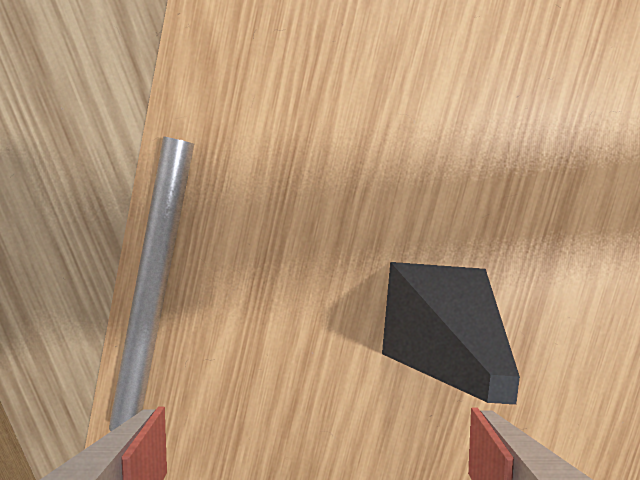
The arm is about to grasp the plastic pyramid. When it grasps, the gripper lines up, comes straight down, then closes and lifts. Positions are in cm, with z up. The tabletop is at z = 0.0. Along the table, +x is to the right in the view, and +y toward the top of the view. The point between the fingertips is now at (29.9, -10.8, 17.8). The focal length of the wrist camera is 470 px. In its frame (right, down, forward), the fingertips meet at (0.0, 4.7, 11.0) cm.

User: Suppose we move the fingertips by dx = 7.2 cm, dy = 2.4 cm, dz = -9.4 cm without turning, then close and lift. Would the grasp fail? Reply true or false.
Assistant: true

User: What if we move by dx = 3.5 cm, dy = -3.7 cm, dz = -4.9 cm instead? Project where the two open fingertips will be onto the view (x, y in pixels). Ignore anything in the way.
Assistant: (317, 463) and (521, 464)

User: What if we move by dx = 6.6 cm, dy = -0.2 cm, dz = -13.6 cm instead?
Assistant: (377, 302) and (513, 302)
